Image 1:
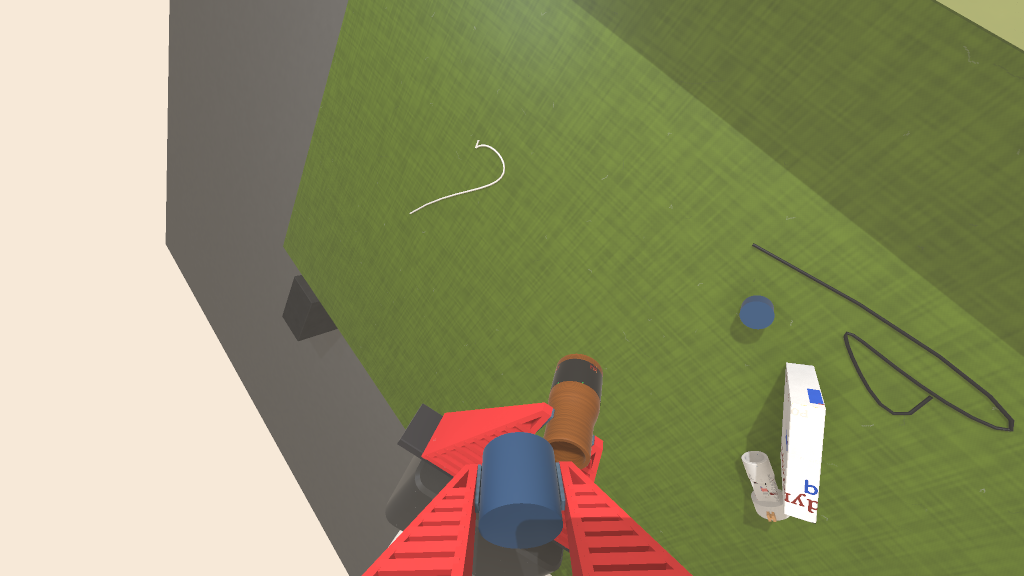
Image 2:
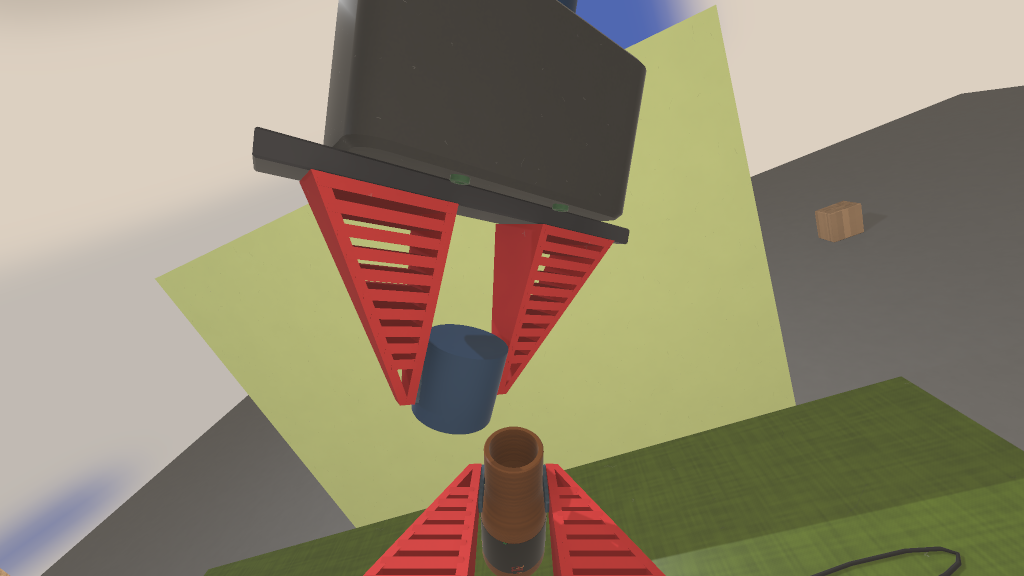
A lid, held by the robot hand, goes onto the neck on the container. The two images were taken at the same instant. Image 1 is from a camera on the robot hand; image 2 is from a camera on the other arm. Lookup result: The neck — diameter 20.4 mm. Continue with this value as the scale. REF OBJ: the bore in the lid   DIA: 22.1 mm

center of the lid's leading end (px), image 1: x=518, y=455
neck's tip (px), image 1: x=565, y=455
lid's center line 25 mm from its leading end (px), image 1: x=520, y=527
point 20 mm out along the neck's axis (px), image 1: x=556, y=502
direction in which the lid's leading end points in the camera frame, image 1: [-0.01, -0.50, 0.87]
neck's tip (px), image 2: x=513, y=447
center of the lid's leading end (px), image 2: x=451, y=409
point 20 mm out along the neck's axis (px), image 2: x=513, y=399
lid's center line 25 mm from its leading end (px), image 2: x=467, y=340
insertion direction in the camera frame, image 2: [0.00, 0.93, 0.37]
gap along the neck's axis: 13.8 mm
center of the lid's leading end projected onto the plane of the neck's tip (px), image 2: x=454, y=441
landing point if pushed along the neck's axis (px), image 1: x=527, y=425
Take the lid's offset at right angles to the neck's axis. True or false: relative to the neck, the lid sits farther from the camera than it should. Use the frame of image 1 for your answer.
False
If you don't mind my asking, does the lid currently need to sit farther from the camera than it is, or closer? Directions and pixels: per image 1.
farther
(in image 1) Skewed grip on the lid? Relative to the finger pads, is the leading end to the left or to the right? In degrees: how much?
0 deg
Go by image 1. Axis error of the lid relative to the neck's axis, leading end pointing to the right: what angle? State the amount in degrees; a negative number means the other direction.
-16
